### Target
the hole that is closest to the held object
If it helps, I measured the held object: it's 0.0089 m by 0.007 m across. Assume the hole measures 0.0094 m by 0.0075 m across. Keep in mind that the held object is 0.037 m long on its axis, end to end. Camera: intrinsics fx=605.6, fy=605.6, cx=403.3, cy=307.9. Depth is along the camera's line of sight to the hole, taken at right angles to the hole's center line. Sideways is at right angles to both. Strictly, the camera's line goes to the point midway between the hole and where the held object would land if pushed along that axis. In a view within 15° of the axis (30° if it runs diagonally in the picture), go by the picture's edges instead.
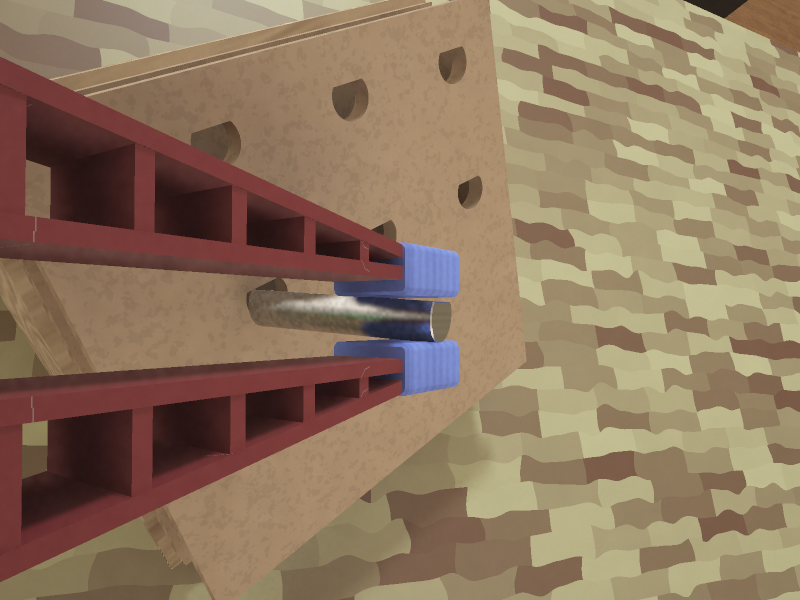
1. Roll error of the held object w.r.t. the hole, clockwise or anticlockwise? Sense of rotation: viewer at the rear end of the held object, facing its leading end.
Clockwise
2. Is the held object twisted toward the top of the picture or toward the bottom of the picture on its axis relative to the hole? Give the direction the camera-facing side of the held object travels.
Up
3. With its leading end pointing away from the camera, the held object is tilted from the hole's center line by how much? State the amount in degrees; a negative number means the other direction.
-16
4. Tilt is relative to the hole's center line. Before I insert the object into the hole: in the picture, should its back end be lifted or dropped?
Dropped
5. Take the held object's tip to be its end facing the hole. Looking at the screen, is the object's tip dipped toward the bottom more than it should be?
Yes
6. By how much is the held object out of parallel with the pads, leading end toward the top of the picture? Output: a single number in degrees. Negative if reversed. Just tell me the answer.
4
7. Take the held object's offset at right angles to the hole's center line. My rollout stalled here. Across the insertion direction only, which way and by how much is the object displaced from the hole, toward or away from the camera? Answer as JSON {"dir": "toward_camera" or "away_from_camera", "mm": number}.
{"dir": "toward_camera", "mm": 2}
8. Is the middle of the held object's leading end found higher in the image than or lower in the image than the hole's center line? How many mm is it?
Lower, 2 mm
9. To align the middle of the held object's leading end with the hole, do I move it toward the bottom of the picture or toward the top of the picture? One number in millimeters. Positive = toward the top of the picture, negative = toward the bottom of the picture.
2
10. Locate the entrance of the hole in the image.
[267, 296]
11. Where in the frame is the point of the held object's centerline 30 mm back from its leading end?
[403, 314]
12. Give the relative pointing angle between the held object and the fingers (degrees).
99°
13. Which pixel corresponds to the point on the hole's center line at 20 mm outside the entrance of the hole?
[326, 322]
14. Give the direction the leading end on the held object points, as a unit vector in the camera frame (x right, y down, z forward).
[-0.90, -0.06, 0.44]
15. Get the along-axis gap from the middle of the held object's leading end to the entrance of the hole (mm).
3 mm
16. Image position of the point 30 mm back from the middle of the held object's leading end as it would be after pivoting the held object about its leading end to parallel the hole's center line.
[361, 347]
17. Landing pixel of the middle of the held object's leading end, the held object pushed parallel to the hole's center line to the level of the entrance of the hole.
[254, 299]
